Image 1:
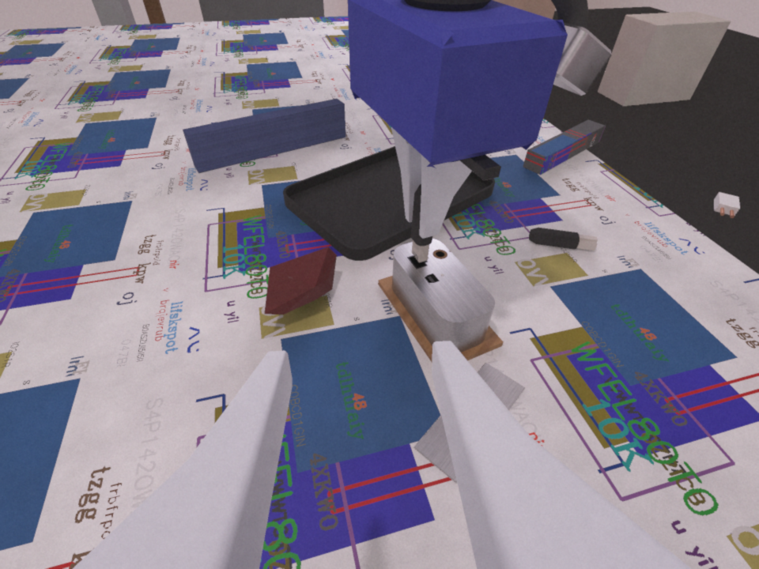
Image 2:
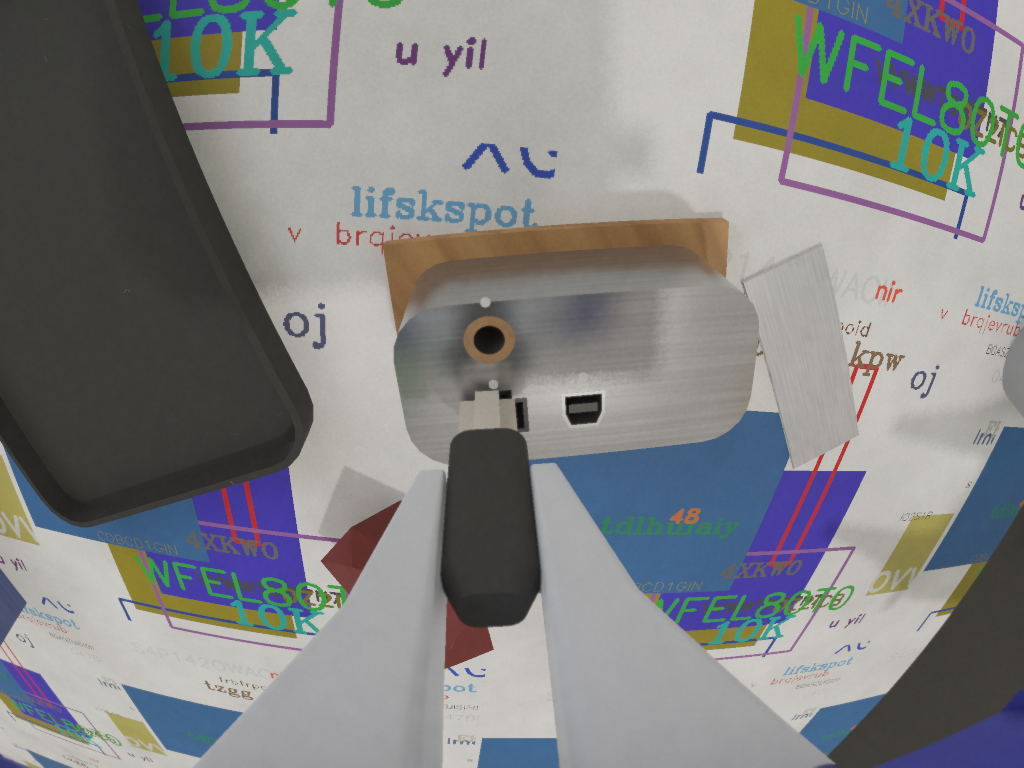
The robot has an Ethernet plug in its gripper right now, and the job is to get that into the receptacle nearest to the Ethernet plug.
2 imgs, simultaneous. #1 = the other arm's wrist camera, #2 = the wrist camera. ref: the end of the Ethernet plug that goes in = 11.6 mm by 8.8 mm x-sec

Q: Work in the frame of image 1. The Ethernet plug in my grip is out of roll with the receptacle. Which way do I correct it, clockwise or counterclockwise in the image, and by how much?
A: Counterclockwise, by 2.1°.
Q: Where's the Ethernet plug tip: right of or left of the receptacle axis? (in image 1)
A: right
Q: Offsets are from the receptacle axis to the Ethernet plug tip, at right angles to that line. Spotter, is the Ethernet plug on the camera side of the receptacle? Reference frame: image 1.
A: No
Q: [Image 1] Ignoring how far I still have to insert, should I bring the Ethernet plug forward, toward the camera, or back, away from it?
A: I should bring it forward.
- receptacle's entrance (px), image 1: [417, 261]
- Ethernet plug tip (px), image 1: [419, 256]
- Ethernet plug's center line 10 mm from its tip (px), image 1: [420, 245]
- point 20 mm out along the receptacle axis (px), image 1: [419, 238]
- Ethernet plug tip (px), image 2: [488, 412]
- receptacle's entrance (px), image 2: [496, 417]
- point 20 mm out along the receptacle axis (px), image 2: [499, 471]
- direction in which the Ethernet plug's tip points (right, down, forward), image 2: [-0.05, -0.47, 0.88]
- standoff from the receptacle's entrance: 2.1 mm
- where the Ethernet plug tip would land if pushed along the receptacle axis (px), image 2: [488, 407]
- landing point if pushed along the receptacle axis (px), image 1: [419, 258]
